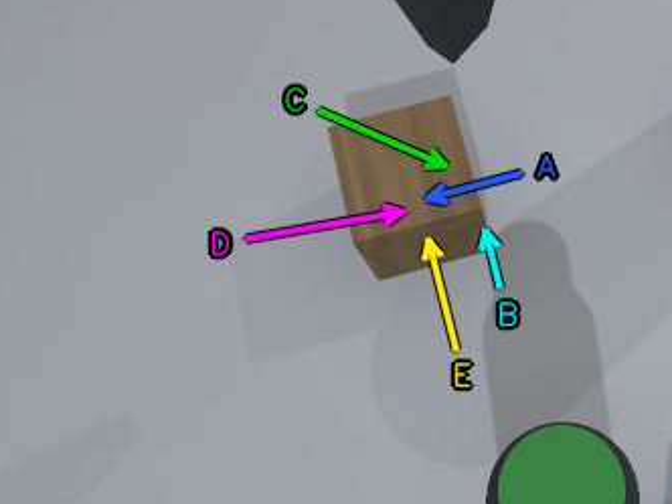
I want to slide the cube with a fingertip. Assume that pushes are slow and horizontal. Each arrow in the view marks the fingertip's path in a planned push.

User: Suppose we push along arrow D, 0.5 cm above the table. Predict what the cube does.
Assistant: It slides along with almost no turn.
